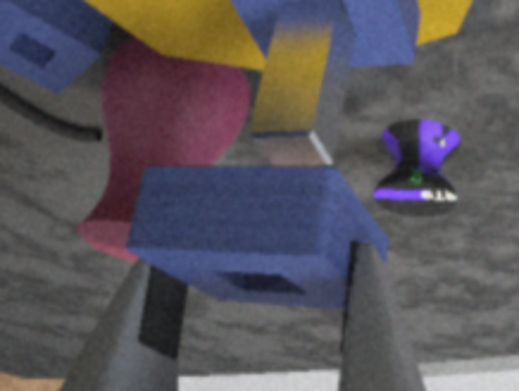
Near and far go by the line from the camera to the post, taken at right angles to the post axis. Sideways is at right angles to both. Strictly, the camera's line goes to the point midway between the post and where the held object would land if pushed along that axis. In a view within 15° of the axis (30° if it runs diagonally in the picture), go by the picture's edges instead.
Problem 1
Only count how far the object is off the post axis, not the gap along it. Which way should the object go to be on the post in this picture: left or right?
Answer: right

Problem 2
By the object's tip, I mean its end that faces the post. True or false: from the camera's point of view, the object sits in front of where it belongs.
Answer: True

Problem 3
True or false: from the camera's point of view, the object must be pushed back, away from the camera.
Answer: True

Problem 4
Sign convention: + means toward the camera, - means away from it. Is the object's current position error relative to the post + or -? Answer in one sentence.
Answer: The error is +.

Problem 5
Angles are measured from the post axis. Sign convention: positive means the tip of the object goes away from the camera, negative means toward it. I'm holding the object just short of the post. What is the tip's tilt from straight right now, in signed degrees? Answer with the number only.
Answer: -3

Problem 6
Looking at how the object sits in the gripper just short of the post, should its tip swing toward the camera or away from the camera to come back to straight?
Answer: Its tip should swing 3° away from the camera.

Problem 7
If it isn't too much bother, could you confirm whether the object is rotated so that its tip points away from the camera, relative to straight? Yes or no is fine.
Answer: No
